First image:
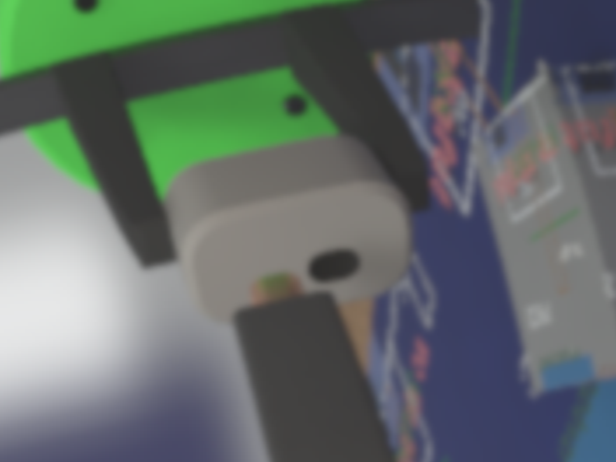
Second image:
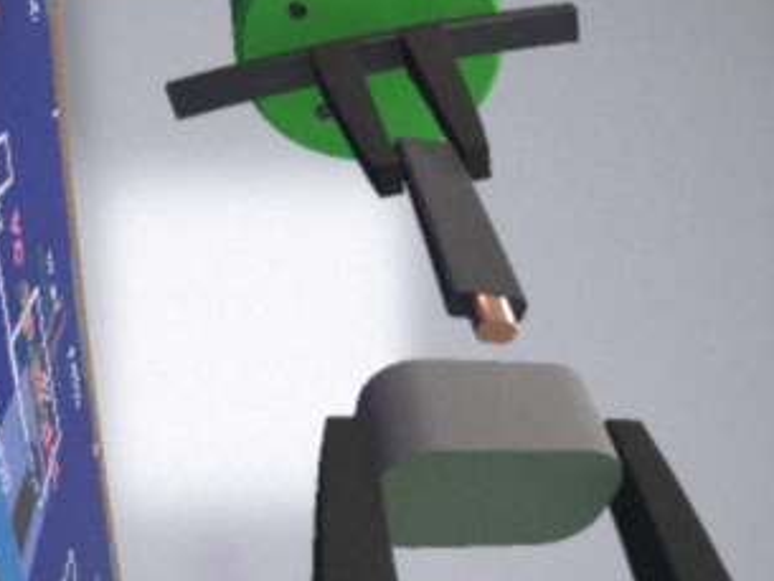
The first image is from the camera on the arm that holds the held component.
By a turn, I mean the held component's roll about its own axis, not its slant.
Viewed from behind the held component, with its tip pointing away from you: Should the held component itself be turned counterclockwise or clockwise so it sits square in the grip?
Clockwise

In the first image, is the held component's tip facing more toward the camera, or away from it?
Away

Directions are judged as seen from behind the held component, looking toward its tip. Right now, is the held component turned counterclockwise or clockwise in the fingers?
Counterclockwise
